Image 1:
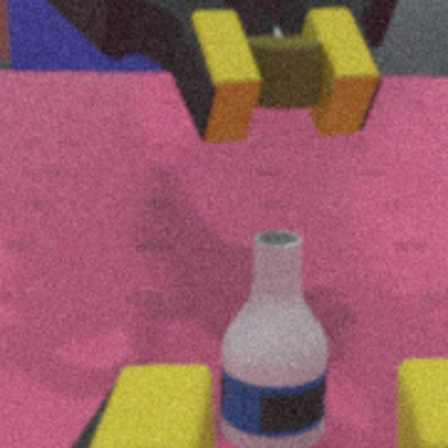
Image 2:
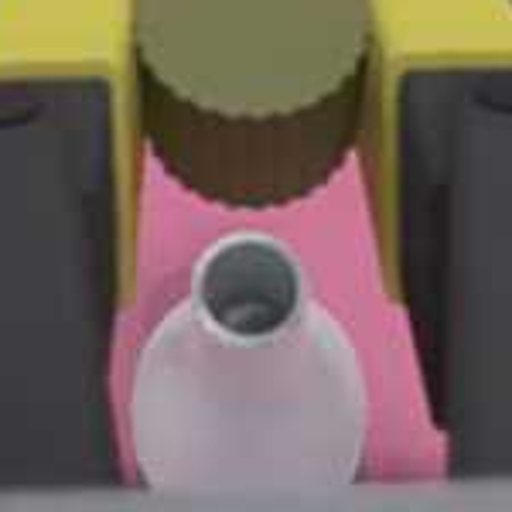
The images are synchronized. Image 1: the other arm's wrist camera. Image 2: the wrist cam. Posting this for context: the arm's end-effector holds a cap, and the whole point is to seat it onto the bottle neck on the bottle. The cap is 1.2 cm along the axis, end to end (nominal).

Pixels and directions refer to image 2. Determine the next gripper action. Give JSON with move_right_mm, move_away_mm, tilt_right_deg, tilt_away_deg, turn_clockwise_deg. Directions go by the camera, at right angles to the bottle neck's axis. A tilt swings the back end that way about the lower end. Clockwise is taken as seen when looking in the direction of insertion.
{"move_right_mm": 0.0, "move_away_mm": 0.0, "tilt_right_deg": 0, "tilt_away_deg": 0, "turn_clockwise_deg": 0}
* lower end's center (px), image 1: x=281, y=101
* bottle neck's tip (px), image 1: x=277, y=238
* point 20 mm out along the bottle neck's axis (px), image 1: x=280, y=147
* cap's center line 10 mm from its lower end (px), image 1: x=283, y=52
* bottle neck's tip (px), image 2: x=249, y=287
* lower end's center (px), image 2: x=250, y=106
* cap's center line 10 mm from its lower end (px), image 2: x=251, y=27
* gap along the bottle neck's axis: 30 mm
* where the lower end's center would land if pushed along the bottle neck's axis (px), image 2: x=249, y=287
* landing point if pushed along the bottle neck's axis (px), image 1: x=277, y=238
